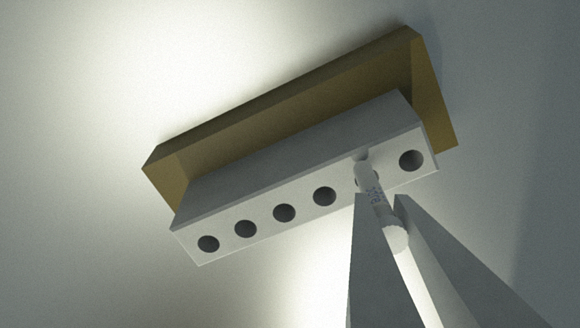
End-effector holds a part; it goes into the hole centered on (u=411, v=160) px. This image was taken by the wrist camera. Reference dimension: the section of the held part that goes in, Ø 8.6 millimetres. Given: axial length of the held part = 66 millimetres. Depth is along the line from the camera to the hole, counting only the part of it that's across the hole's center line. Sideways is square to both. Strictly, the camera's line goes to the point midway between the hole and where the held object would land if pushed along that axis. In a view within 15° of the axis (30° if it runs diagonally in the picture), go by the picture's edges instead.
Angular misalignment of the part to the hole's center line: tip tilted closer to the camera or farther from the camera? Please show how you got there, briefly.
If it were straight, the part would be seen about 30° from end-on
It's seen about 21° from end-on
Its rear end leans 30 - 21 = 9° closer to the camera, so its tip points farther from the camera
=> farther
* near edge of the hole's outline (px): (407, 150)
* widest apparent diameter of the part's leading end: 17 px
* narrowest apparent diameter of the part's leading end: 15 px
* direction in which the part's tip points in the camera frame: [0.03, -0.33, 0.94]
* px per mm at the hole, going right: 2.2
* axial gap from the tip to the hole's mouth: 3.0 mm
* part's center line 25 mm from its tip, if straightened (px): (371, 197)
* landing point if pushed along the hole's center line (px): (361, 165)
